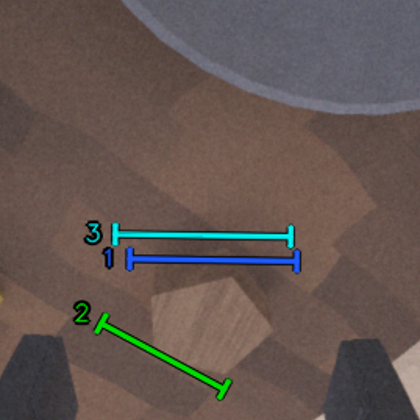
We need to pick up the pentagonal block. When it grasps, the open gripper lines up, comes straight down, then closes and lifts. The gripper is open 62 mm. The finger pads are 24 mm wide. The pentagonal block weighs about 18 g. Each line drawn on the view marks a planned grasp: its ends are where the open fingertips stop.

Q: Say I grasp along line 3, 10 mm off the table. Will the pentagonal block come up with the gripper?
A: No
